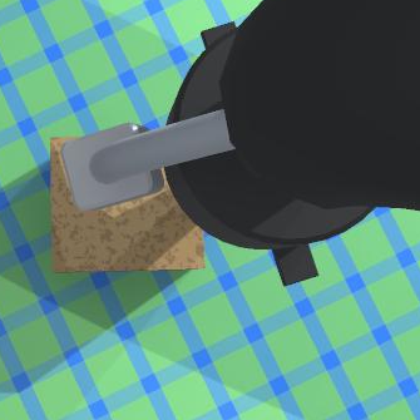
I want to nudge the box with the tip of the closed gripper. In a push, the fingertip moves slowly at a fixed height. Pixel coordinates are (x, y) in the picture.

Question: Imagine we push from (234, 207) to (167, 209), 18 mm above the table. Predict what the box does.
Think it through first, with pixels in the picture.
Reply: In the picture, it goes mostly left.
The center of mass is at (125, 207).
The push's line passes through the center of mass.
Pushing left, through the center of mass, slides it with almost no turn.
Answer: It slides along with almost no turn.
